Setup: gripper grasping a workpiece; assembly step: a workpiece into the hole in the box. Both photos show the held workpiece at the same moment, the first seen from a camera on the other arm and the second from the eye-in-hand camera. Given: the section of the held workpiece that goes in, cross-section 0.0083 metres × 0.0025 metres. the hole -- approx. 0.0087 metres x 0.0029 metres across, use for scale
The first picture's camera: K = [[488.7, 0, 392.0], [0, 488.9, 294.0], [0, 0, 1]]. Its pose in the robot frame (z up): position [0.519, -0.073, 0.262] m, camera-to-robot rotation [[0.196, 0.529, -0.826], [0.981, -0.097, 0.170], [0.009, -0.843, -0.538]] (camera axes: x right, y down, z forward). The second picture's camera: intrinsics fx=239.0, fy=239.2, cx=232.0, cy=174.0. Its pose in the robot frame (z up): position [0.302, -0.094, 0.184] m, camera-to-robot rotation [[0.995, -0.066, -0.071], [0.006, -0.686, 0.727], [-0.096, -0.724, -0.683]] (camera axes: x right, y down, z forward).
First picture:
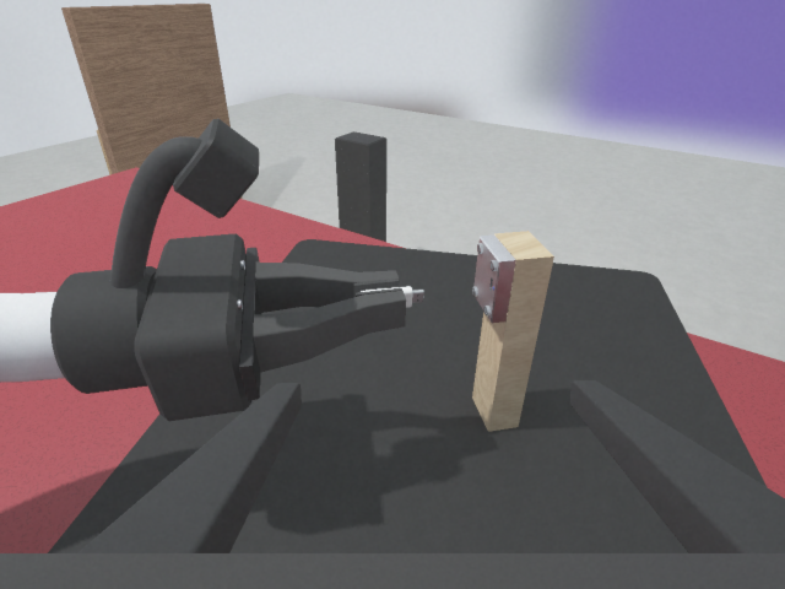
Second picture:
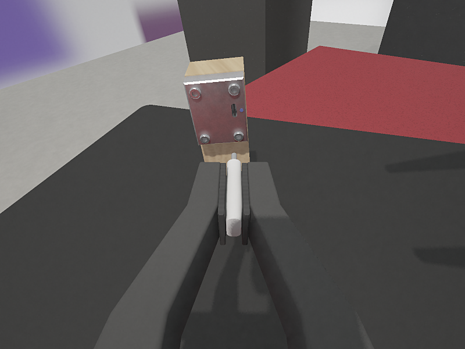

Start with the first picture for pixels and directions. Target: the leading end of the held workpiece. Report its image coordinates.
(423, 295)

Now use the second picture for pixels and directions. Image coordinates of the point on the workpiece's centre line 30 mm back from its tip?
(233, 210)

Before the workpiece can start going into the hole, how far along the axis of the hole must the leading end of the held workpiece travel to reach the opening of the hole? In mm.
40.1 mm

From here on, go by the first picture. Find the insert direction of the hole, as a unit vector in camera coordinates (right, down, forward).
[0.98, -0.10, 0.17]

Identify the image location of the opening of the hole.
(491, 284)

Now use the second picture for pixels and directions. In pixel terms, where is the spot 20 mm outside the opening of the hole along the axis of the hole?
(234, 129)

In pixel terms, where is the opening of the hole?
(234, 110)

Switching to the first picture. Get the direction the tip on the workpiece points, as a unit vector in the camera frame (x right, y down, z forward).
[0.98, -0.08, 0.18]

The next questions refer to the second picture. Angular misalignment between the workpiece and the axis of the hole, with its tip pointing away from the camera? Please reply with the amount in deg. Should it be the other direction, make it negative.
1

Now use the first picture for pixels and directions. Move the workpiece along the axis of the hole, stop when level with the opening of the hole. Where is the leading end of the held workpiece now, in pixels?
(490, 289)

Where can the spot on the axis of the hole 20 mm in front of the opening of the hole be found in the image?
(457, 287)

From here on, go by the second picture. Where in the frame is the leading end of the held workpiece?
(234, 159)

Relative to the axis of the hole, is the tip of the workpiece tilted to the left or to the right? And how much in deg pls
0°

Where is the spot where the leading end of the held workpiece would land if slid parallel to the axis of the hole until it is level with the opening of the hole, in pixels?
(234, 115)

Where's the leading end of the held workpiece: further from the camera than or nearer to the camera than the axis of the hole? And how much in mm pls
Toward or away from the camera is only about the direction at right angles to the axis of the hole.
Further, 3.3 mm

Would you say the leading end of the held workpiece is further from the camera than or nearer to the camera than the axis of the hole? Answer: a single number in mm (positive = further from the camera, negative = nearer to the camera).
3.3

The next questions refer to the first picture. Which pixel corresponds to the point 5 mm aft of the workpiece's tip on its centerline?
(414, 296)

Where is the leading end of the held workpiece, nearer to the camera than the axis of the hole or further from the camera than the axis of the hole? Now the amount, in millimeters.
Further, 2.1 mm
